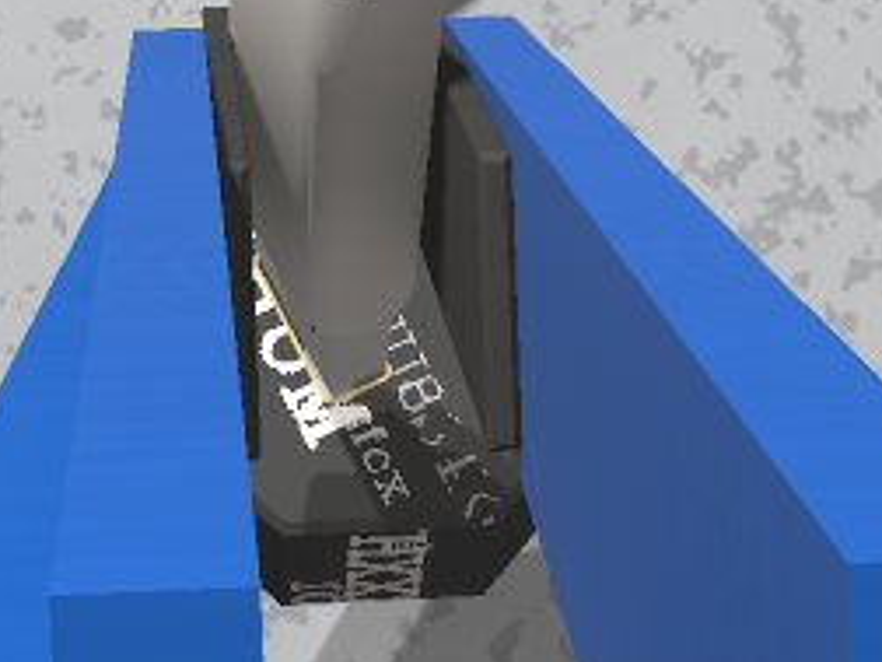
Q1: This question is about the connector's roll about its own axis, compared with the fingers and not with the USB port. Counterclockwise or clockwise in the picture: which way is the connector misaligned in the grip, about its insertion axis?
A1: counterclockwise
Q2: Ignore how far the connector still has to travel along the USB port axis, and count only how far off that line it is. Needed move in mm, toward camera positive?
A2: -7 mm
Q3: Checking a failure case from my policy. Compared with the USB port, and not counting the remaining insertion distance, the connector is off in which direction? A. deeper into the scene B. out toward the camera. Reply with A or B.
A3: B
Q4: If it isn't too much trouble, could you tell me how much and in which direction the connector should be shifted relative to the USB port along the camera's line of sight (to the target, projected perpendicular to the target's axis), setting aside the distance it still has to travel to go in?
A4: 7 mm away from the camera
